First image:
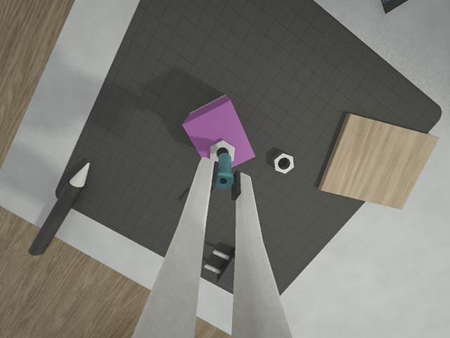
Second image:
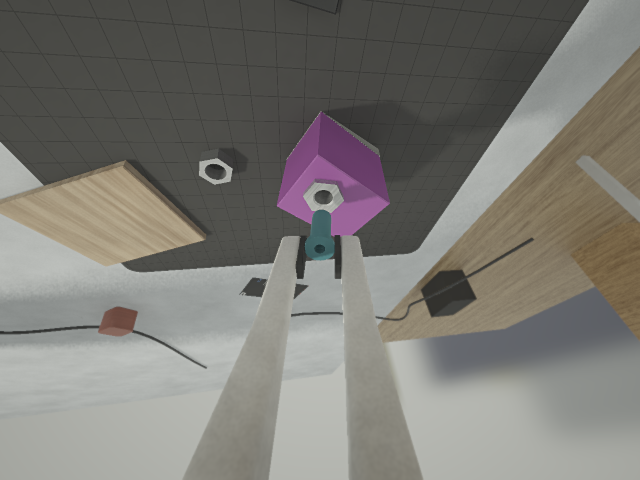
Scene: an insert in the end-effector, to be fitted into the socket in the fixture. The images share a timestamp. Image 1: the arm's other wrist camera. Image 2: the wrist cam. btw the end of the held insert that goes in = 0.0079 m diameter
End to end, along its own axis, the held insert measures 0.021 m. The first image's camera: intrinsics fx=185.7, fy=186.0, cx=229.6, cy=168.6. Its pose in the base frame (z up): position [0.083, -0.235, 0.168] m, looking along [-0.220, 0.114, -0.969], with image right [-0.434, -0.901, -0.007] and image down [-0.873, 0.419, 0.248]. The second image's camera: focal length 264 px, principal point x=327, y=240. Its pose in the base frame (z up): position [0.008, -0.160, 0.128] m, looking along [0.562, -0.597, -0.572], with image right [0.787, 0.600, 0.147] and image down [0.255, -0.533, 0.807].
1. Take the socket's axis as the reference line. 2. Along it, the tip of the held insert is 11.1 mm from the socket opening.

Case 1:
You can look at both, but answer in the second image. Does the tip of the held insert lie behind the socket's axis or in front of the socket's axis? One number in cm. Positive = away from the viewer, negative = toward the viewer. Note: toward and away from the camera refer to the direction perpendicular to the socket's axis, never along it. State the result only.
0.1

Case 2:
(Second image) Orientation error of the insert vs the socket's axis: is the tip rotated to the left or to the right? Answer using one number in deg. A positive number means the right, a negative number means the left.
0.6

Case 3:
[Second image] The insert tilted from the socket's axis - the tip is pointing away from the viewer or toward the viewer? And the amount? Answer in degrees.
Away, 12.0 deg

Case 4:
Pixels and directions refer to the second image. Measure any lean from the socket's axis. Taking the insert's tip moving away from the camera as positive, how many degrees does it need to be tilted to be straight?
-12.0°
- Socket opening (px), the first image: x=222, y=153
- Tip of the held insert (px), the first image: x=224, y=158
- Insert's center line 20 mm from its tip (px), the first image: x=223, y=179
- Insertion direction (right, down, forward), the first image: [-0.08, -0.42, 0.90]
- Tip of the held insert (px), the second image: x=321, y=217
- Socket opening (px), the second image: x=323, y=198
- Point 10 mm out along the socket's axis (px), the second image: x=323, y=213
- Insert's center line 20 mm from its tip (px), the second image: x=319, y=246
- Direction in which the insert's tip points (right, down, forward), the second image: [0.02, -0.58, 0.81]
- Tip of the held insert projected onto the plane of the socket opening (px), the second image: x=322, y=200
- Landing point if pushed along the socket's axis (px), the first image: x=223, y=152
